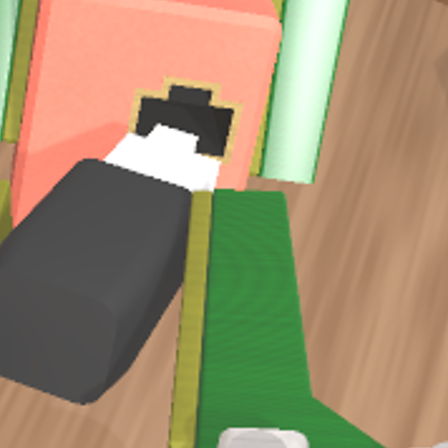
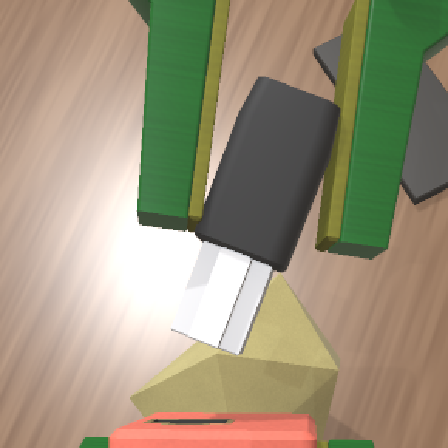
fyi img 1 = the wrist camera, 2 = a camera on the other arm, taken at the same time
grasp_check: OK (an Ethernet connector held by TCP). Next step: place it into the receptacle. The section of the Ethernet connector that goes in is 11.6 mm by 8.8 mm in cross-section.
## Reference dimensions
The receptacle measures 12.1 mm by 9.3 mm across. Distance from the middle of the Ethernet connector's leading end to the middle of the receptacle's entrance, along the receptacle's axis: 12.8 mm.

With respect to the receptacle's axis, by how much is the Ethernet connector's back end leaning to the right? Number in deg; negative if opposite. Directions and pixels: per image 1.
-20
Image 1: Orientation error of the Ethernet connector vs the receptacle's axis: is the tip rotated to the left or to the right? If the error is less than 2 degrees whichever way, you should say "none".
Right
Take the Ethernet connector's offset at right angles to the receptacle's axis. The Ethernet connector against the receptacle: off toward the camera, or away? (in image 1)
toward the camera
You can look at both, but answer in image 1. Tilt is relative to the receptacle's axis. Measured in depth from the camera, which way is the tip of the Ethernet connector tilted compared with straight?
Away from the camera
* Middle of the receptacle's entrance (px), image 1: [183, 126]
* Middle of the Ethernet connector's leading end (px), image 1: [169, 170]
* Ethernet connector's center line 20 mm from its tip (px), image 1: [115, 241]
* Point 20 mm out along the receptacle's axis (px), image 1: [196, 204]
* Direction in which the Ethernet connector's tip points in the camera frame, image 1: [0.29, -0.33, 0.90]
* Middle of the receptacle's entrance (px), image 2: [190, 421]
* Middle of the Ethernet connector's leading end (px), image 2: [206, 342]
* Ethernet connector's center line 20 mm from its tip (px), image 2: [251, 225]
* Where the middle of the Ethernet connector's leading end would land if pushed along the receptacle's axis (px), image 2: [206, 421]
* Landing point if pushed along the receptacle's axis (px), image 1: [163, 122]
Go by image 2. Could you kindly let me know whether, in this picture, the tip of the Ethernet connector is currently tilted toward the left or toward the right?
The tip is tilted toward the left.
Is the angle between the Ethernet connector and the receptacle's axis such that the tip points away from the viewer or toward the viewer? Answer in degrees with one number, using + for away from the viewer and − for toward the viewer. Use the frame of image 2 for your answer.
4
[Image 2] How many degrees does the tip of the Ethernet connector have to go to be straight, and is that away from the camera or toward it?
4°, toward the camera
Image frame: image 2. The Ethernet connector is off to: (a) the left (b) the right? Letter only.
b
